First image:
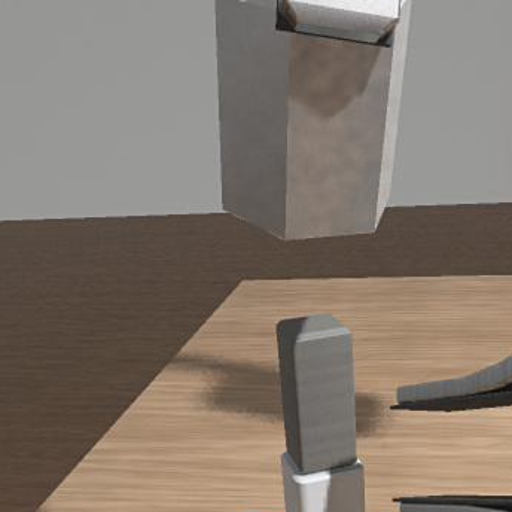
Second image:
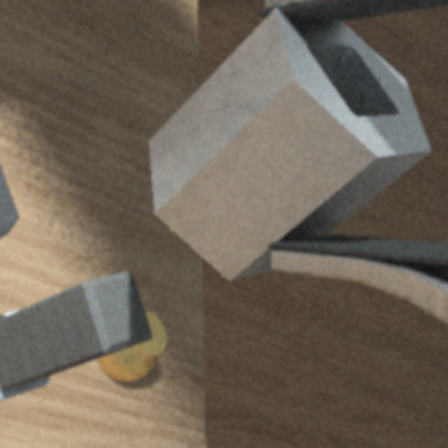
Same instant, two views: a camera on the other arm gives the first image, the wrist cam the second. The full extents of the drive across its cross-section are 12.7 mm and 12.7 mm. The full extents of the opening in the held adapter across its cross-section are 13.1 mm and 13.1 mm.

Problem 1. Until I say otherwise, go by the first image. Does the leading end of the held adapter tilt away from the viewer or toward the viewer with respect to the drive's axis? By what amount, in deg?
away, 14 degrees

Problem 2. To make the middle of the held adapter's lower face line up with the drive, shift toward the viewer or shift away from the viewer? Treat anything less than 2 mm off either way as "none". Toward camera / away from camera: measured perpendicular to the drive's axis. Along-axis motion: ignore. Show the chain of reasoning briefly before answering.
The first image: leading end at (308, 204), drive at (312, 323)
The second image: leading end at (217, 205), drive at (122, 309)
Let g be the gap along the axis, d the offset away from the first image's camera, and s the offset to the right in the first image
s ≈ 0.5 mm
In the first image it looks 20.5 mm out along the axis: 0.95 g + 0.31 d = 20.5
In the second image it looks -9.8 mm across the axis (down is positive): 0.93 d - 0.36 s = -9.8
Solving: g = 25.0 mm, d = -10.3 mm
=> away

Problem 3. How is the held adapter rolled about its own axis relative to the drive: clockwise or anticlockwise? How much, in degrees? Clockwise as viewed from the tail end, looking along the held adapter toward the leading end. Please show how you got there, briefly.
Across its leading end, its midline runs from (227, 210) to (384, 198)
Matched to the drive, that would run from (228, 211) to (383, 197)
So it's rolled about 2° clockwise
=> clockwise, 2 degrees

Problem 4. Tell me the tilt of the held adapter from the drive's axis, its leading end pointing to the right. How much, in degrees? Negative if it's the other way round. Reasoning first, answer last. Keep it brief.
Leading end at (308, 204)
20 mm back along its center line: (313, 81)
If it were straight, that would be at (300, 77)
The difference has a component of 12.2 px to the right
At about 6.26 px/mm, that's 12.2 / 6.26 = 1.9 mm
Its tail end leans asin(1.9 / 20) = 5° that way, so its leading end points to the left
=> -5
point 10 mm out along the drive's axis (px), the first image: (309, 274)
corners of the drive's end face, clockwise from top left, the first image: (280, 320), (329, 312), (346, 326), (294, 335)
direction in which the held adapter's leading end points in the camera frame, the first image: [-0.04, 0.76, 0.65]
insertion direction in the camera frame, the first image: [0.06, 0.89, 0.45]
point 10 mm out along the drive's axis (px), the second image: (163, 293)
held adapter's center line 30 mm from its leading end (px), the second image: (343, 88)
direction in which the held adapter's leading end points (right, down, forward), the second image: [-0.57, 0.61, 0.55]
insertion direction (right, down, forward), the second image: [-0.69, 0.39, 0.61]
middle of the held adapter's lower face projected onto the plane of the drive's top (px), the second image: (114, 252)
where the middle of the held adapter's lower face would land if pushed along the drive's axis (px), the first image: (316, 340)
